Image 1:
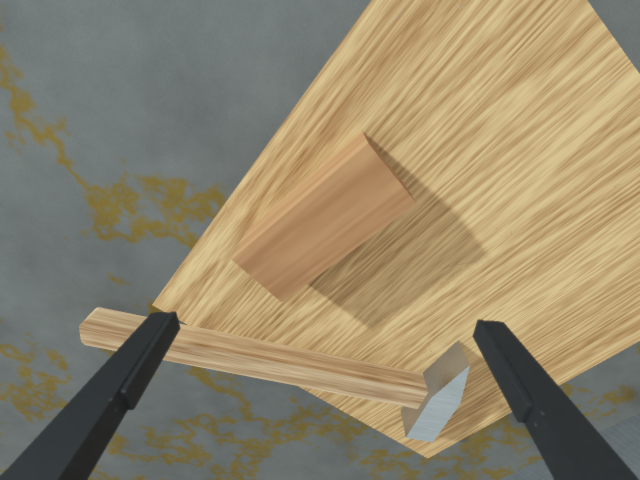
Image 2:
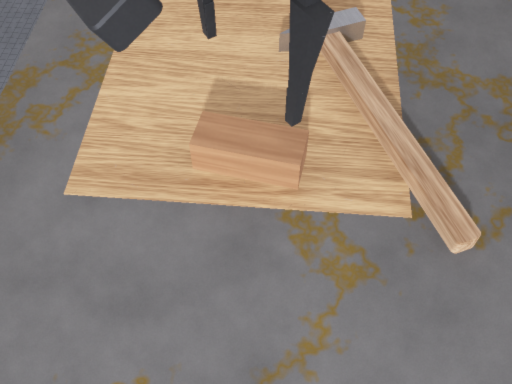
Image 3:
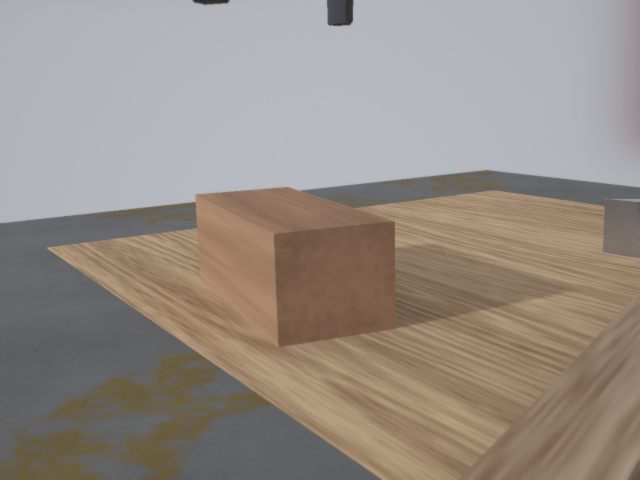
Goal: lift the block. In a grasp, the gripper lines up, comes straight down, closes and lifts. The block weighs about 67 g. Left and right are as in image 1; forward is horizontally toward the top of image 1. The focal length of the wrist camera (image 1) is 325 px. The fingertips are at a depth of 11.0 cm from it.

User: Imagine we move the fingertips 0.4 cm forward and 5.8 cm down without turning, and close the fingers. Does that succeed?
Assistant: No.

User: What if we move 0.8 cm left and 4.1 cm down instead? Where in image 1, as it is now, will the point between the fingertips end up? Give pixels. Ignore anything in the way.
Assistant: (309, 259)

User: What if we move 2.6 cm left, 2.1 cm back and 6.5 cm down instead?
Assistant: (279, 269)

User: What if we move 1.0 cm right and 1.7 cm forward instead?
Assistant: (359, 281)
